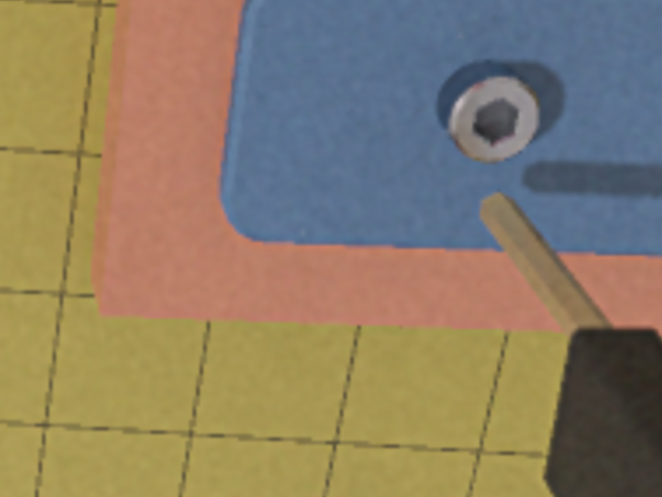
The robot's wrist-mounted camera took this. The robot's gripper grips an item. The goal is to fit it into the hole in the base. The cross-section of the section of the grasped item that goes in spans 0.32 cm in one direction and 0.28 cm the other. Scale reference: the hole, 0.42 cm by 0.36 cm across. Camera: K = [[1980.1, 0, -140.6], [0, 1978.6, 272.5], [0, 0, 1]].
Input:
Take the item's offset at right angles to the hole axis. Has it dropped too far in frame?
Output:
Yes
